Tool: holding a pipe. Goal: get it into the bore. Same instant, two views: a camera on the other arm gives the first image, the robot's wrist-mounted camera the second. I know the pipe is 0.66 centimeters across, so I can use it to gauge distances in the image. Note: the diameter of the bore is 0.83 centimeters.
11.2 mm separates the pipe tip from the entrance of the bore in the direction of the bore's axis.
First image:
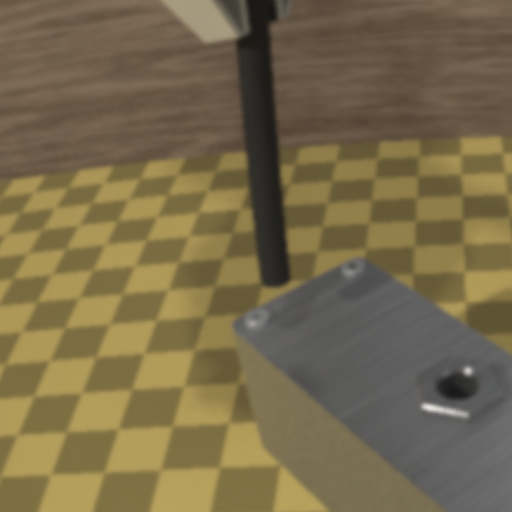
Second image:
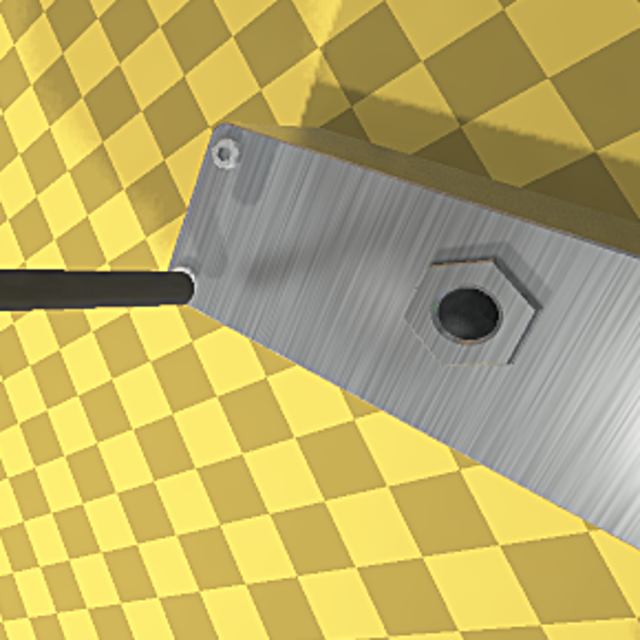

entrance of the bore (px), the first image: [458, 383]
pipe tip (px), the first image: [275, 280]
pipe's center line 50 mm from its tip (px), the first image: [254, 51]
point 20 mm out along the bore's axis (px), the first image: [454, 302]
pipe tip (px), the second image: [179, 288]
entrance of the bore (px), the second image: [465, 314]
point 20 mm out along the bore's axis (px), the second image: [414, 332]
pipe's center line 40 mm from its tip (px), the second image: [30, 289]
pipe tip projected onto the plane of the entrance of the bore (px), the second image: [212, 282]
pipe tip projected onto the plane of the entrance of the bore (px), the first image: [283, 322]
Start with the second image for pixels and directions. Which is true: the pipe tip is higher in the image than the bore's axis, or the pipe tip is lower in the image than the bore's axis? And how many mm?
higher, 15.3 mm
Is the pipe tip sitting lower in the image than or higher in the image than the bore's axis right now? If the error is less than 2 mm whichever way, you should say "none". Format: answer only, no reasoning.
higher
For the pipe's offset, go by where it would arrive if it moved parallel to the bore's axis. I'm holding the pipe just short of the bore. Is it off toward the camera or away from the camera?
It's off away from the camera.
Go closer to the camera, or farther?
Closer.
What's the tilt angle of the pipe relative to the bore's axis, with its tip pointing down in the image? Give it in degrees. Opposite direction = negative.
+5
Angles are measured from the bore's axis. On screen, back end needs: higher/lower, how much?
Lower, 5°
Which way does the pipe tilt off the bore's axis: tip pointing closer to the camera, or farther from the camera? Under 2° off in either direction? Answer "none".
none
